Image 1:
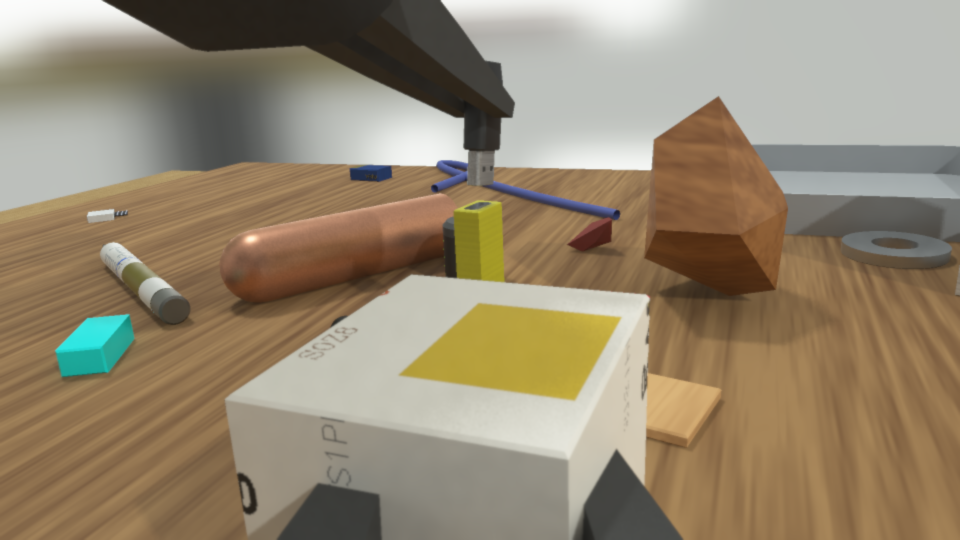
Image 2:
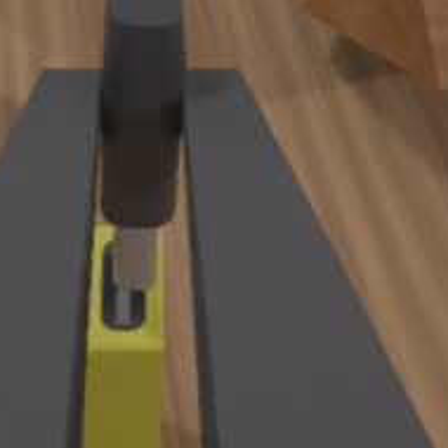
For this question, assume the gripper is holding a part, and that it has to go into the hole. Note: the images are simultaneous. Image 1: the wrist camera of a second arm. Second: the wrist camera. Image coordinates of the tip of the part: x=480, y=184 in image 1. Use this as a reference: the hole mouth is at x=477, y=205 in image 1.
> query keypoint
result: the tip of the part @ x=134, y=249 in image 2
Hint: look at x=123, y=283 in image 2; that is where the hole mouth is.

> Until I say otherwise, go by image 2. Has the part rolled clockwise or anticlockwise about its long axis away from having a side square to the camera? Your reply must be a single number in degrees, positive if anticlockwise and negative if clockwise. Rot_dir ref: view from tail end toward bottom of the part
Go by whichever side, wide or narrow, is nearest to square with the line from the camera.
2
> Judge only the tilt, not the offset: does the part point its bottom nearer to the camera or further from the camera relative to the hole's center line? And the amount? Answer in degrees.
7 deg nearer
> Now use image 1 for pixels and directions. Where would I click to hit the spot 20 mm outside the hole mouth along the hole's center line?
x=475, y=145
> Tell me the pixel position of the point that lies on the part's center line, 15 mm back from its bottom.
x=482, y=138
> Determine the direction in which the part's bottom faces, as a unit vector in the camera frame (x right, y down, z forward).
[-0.04, 0.98, 0.21]
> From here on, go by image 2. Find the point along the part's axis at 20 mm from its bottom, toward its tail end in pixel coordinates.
x=140, y=125
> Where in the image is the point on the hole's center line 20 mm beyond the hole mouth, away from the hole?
x=123, y=184
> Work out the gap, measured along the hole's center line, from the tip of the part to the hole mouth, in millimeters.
7.2
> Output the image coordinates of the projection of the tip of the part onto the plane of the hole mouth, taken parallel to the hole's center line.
x=134, y=283
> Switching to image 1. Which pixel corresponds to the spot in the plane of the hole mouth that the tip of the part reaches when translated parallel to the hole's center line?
x=481, y=206
